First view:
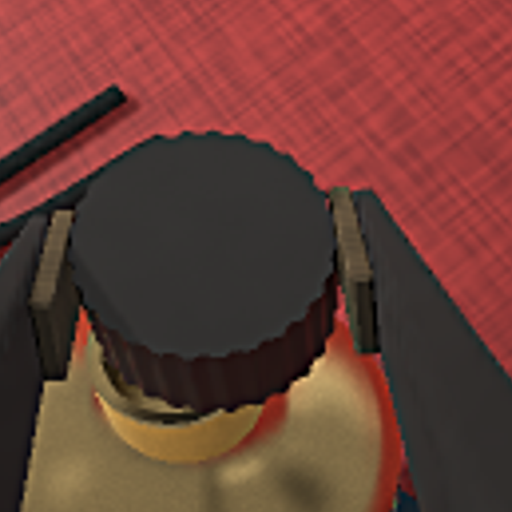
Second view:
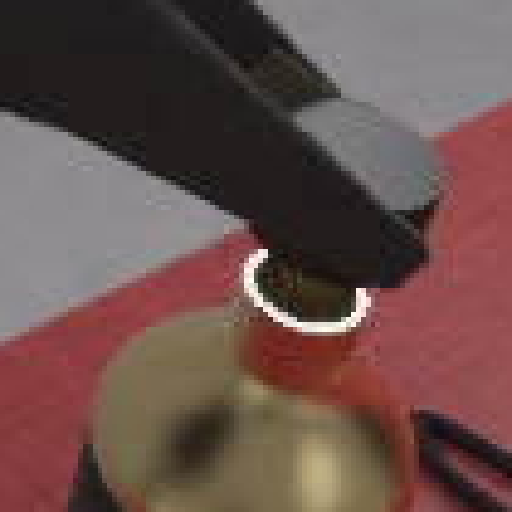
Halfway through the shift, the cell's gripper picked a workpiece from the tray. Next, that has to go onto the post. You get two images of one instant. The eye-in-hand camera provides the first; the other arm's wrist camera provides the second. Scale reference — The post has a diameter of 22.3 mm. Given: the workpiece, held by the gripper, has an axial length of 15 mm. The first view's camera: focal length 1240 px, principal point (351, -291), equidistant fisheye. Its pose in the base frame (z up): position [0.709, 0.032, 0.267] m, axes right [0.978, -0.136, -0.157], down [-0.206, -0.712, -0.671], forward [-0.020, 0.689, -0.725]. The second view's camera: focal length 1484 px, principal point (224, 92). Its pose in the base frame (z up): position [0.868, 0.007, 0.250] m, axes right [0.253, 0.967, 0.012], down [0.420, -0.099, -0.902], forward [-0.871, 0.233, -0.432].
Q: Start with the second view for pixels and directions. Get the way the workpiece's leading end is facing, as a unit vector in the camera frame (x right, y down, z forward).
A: [-0.23, 0.82, 0.53]
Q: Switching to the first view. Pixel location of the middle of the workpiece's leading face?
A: (213, 301)
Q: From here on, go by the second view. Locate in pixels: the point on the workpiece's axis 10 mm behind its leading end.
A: (347, 178)
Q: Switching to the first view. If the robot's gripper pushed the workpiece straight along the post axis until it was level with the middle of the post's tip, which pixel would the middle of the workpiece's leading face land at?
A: (227, 365)
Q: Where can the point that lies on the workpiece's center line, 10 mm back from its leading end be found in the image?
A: (205, 260)
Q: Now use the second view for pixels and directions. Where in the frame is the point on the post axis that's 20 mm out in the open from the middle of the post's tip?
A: (336, 194)
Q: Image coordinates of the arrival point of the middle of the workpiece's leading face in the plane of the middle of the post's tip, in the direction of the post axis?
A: (300, 315)
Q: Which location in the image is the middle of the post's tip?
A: (305, 287)
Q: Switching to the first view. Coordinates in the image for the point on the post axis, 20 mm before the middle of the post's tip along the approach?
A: (150, 278)
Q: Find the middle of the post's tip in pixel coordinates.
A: (171, 348)
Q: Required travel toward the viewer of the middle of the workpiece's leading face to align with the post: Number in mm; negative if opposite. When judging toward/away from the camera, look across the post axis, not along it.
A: -4.1
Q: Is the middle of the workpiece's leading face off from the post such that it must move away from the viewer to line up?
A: Yes
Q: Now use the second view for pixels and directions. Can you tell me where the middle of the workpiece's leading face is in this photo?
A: (330, 227)
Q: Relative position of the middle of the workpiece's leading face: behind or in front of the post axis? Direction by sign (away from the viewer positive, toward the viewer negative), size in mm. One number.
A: -7.6
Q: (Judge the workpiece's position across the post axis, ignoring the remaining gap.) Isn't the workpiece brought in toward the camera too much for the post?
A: Yes
